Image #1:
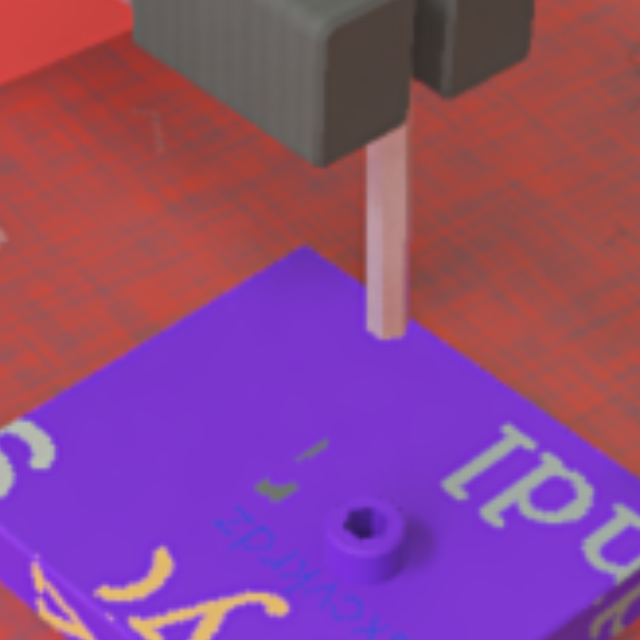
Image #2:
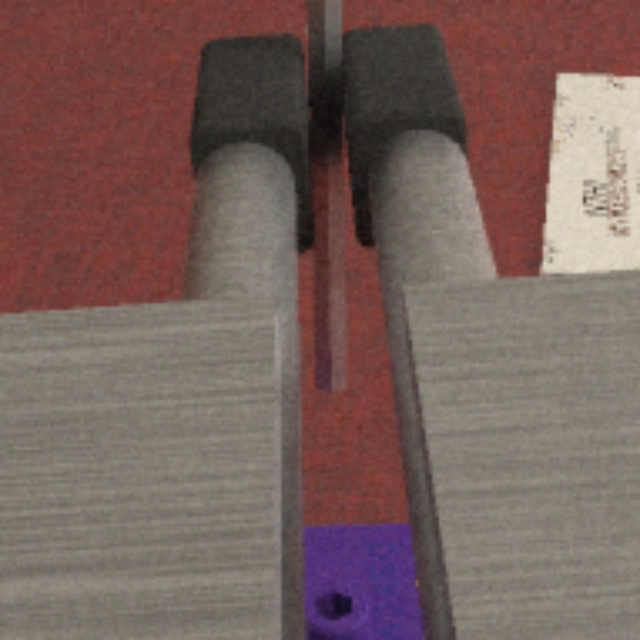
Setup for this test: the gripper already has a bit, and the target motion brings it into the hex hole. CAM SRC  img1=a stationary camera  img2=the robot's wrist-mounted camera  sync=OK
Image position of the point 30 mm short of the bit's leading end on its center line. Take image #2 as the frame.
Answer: (326, 116)
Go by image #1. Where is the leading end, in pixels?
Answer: (387, 327)
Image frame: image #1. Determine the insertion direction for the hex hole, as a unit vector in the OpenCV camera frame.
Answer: [-0.04, 0.65, 0.76]
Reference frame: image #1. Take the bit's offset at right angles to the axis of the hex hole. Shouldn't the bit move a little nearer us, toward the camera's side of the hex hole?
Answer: No
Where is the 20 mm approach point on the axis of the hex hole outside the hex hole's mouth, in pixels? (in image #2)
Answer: (331, 449)
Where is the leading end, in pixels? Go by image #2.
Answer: (331, 384)
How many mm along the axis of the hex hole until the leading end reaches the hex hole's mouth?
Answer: 26 mm
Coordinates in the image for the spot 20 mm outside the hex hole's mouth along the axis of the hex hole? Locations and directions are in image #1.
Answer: (366, 362)
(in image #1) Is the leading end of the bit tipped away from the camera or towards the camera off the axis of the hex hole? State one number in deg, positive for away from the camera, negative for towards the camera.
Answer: 0
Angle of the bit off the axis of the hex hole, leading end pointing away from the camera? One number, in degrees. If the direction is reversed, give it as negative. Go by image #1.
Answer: 0
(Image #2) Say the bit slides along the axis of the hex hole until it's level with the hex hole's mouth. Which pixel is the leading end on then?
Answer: (334, 587)
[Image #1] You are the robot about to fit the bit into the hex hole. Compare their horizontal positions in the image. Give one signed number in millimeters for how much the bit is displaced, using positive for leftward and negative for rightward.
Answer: -2 mm
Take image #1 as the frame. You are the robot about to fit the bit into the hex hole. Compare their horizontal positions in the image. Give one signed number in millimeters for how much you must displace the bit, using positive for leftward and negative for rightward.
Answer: +2 mm
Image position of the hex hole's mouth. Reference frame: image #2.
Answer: (333, 605)
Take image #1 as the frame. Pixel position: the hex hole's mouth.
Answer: (366, 522)
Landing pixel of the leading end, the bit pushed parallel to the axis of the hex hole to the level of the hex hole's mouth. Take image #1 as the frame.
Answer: (386, 539)
